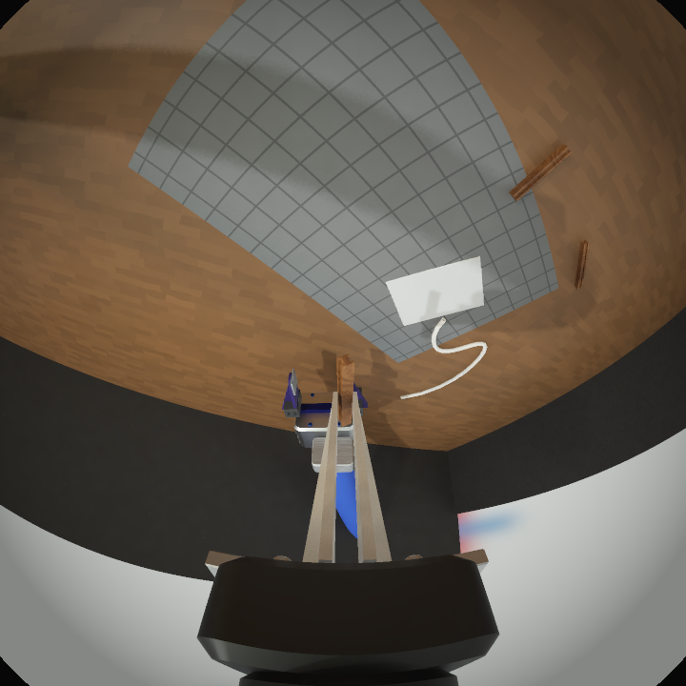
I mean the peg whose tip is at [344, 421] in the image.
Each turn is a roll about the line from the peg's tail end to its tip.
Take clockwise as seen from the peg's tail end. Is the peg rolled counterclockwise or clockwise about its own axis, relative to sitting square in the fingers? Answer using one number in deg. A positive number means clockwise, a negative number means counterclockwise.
-24
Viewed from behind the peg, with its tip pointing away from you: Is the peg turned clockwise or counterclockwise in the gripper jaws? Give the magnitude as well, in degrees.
counterclockwise, 24°
